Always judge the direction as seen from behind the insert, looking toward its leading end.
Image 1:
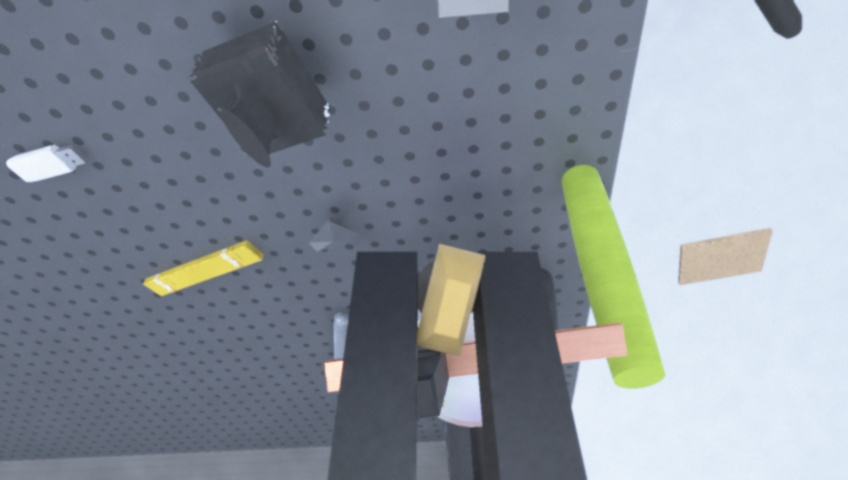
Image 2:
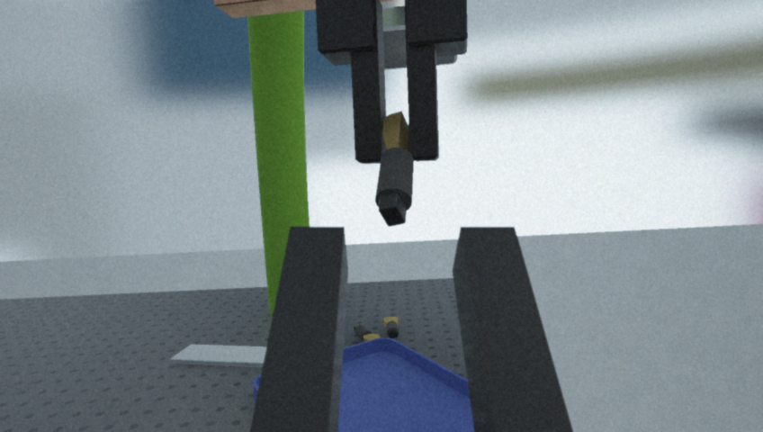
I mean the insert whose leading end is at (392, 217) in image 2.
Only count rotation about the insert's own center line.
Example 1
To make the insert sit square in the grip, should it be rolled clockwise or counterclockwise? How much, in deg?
counterclockwise, 14.2°
